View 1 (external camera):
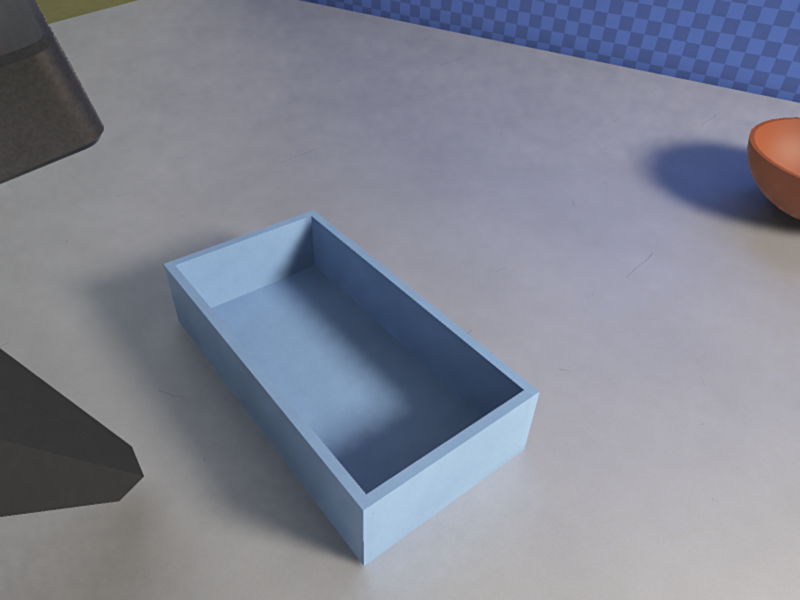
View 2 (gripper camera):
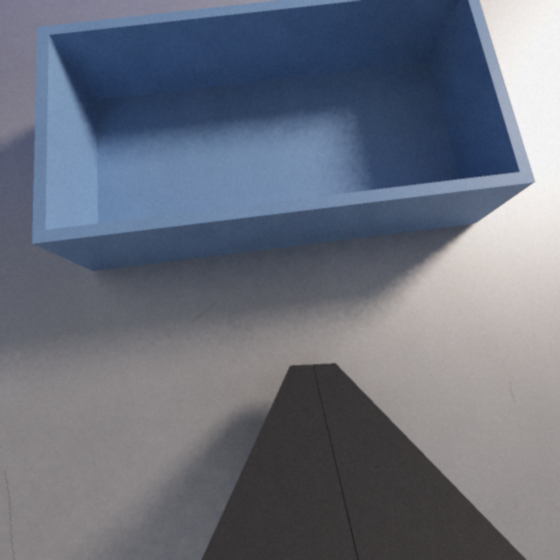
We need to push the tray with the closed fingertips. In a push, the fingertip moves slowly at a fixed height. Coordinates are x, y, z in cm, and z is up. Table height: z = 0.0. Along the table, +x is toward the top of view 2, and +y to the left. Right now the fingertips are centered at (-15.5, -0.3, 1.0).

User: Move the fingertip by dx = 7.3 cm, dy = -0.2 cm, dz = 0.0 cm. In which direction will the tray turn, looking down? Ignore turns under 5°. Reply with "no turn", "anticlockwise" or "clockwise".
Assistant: anticlockwise

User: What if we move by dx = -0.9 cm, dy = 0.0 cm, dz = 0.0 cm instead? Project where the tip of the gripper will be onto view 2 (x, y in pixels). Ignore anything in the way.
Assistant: (313, 403)
